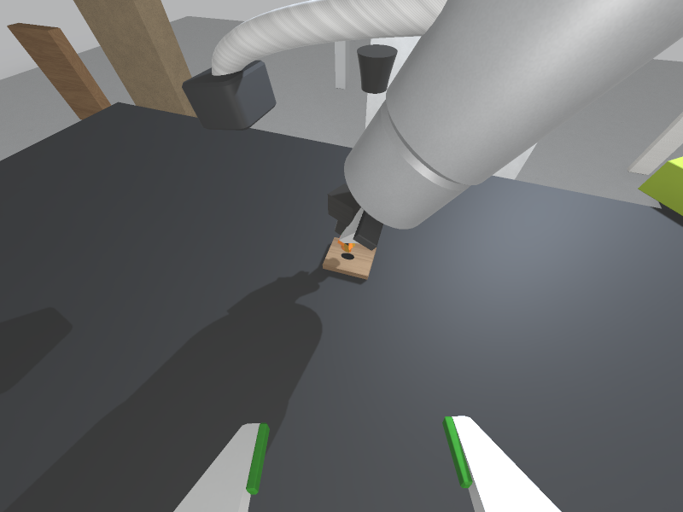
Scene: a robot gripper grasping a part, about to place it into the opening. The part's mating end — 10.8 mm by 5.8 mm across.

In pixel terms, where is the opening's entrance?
[347, 256]
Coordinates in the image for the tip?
[346, 248]
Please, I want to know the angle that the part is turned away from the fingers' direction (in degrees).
29°
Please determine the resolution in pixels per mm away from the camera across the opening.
0.9
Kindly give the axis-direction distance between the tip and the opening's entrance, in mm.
9.4 mm
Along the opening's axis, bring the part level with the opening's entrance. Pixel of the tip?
[346, 255]
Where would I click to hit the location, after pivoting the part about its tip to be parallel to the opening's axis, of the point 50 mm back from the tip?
[346, 203]
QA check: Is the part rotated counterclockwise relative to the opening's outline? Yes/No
No
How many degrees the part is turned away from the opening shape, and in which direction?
25° clockwise
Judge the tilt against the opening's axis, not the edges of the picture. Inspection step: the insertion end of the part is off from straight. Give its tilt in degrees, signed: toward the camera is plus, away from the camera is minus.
4°
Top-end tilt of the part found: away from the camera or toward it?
The top end is tilted 4° away from the camera.
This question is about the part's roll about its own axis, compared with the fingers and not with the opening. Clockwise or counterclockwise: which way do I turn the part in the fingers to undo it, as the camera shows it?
counterclockwise
